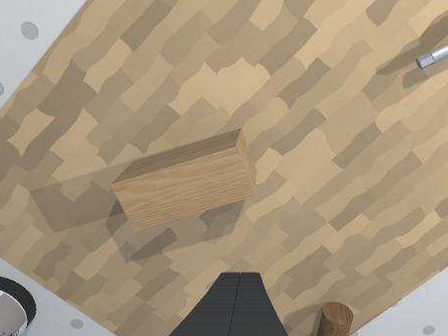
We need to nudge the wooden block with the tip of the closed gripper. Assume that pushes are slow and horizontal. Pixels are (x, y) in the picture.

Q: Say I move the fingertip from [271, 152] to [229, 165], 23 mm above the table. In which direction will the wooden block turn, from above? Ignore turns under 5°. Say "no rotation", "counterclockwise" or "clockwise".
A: no rotation
